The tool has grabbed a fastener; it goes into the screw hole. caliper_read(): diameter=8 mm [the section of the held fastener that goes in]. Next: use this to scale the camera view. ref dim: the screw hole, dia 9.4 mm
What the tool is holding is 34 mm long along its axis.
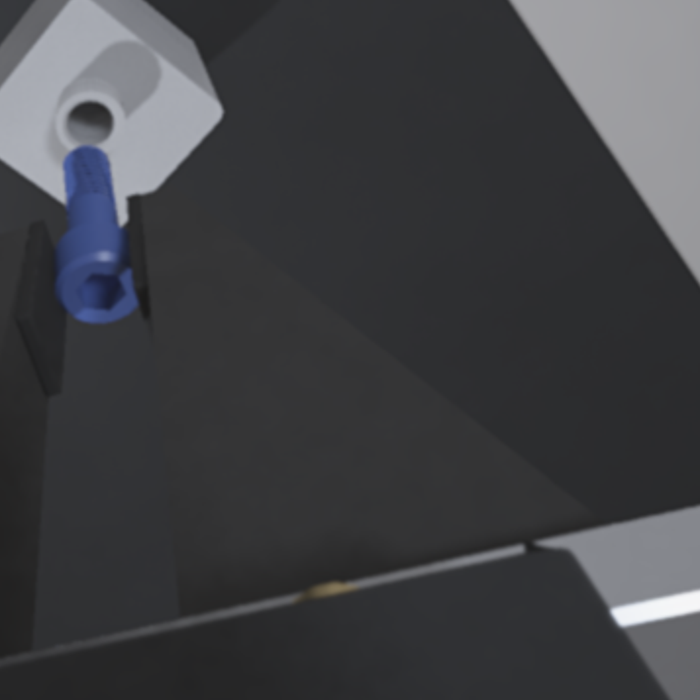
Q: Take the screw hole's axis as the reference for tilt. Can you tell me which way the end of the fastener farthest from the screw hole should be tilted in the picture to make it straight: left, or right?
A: Left
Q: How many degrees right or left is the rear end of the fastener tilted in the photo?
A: 2° right.
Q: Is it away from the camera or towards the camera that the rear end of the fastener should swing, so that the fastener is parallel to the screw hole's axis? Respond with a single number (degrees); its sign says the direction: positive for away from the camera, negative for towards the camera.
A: -7
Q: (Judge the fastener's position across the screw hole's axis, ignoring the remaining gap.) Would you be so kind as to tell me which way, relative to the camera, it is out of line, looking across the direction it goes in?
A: Toward the camera
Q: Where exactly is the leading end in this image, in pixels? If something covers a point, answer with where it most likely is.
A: (86, 164)
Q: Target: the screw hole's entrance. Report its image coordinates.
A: (90, 124)
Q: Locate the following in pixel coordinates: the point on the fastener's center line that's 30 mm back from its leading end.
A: (99, 275)
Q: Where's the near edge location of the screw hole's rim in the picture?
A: (89, 101)
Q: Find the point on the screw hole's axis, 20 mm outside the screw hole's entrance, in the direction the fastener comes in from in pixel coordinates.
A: (92, 166)
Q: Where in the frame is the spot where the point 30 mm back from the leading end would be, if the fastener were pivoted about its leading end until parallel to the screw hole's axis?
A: (89, 252)
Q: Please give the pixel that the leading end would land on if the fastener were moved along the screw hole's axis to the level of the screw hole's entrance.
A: (84, 108)
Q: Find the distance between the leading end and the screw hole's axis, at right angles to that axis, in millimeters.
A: 3.6 mm
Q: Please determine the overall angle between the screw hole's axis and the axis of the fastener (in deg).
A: 8°
